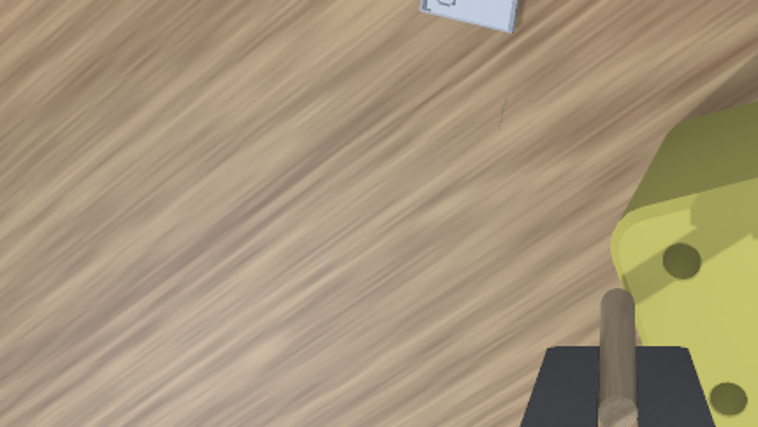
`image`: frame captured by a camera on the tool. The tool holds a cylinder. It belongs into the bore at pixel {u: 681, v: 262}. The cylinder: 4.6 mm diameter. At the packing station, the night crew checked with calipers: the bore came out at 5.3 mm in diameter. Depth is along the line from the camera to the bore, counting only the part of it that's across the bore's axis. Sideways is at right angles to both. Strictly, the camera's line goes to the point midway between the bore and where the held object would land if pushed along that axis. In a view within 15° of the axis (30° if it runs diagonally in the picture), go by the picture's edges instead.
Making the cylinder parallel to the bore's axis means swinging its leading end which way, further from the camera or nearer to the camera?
nearer
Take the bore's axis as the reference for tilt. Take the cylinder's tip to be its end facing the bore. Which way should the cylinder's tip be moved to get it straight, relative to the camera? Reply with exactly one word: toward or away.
toward
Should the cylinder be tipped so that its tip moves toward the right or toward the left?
Its tip should move toward the right.
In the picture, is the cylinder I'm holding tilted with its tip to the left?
Yes
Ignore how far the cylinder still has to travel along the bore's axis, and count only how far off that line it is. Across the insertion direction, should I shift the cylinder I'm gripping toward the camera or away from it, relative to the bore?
I should shift it toward the camera.
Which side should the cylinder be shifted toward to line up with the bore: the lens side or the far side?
the lens side
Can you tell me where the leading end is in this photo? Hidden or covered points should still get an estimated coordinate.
(617, 303)
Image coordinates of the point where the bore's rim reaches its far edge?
(674, 278)
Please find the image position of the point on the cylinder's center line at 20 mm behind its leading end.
(617, 368)
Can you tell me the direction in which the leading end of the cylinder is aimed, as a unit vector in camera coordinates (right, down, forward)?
[0.00, -0.36, 0.93]
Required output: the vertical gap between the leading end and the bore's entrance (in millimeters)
2
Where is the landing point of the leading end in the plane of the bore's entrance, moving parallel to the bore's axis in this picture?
(620, 297)
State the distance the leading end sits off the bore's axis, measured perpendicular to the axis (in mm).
10
